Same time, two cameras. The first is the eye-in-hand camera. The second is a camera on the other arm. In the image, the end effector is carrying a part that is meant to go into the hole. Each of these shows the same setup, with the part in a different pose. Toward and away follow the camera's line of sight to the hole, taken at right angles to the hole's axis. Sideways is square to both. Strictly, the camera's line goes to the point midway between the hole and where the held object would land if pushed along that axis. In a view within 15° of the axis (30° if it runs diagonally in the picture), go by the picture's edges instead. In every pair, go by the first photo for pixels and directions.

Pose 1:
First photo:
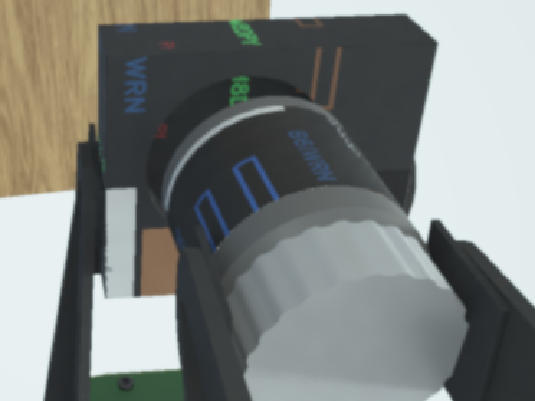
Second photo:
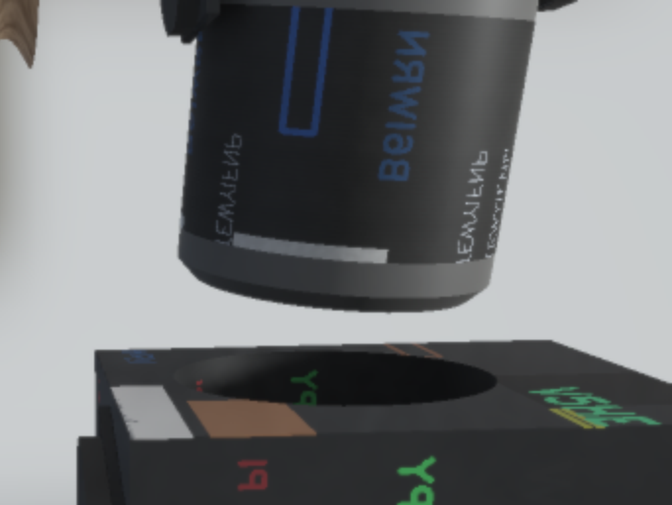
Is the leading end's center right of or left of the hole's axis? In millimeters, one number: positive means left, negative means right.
-1

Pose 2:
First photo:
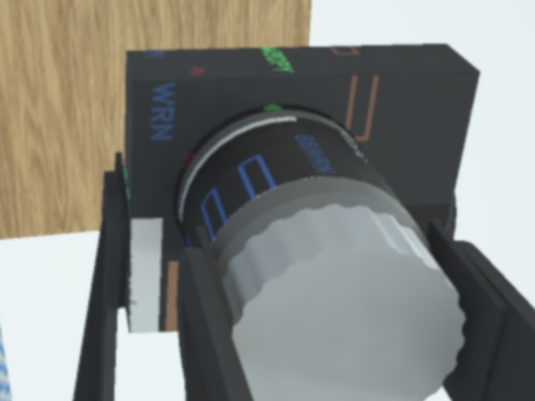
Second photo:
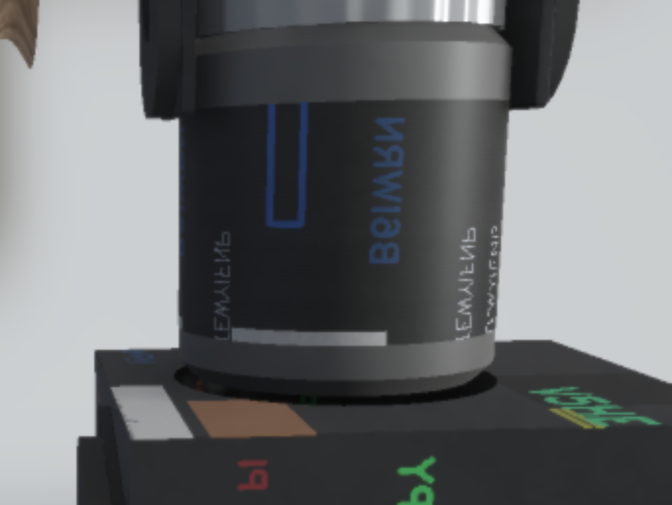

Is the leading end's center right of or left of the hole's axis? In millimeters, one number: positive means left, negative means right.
0

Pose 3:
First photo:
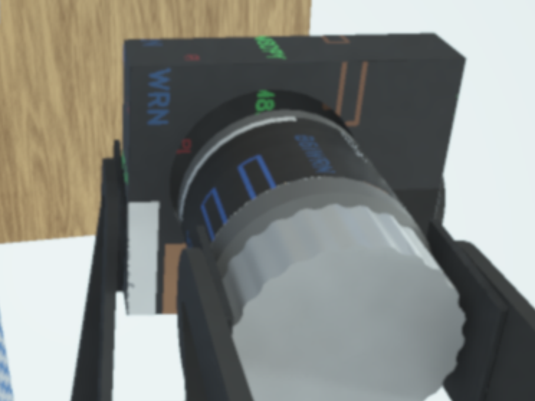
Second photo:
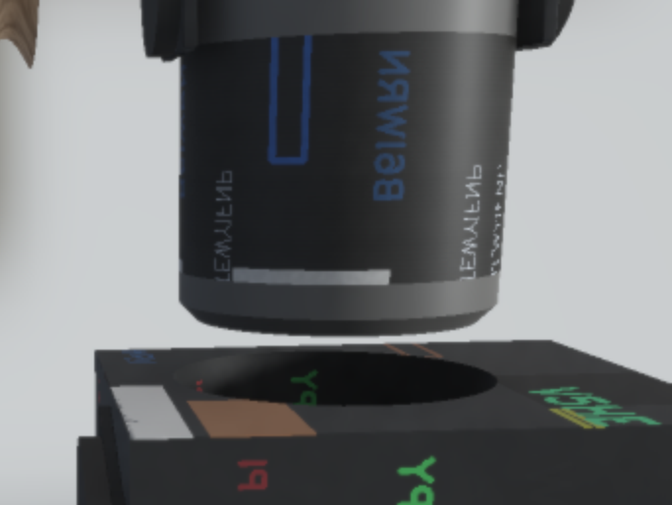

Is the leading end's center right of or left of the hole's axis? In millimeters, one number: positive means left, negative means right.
0

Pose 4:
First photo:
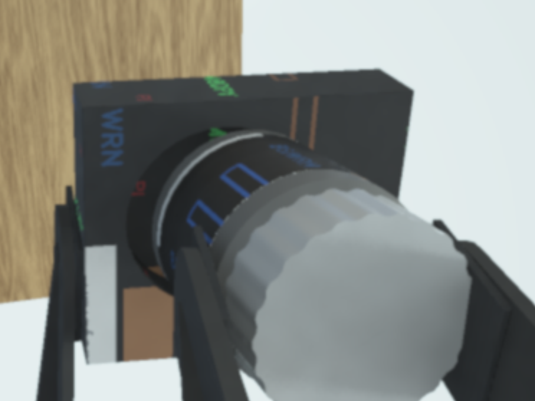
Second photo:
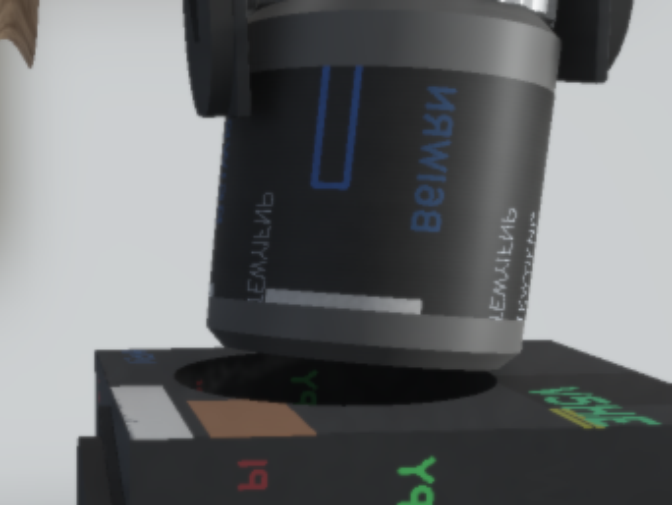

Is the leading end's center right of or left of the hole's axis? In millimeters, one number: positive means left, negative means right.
-3

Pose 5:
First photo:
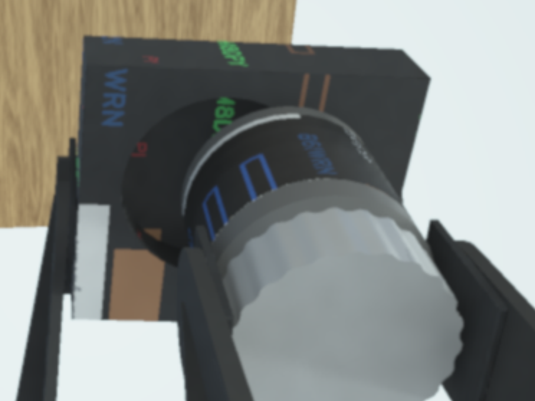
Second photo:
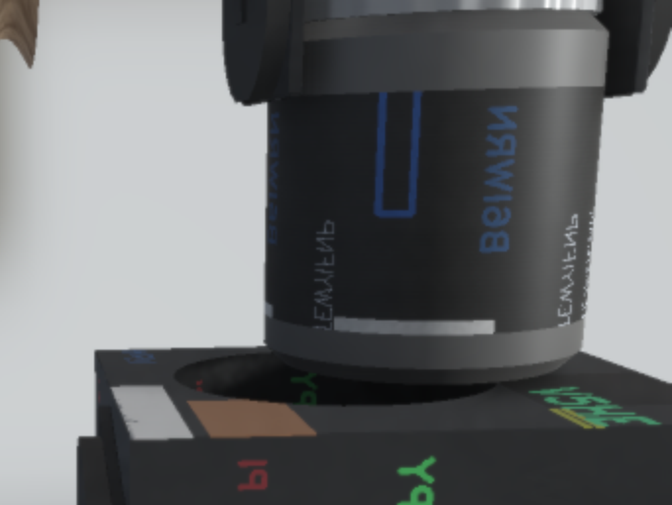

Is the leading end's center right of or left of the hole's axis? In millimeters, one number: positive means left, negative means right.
-9
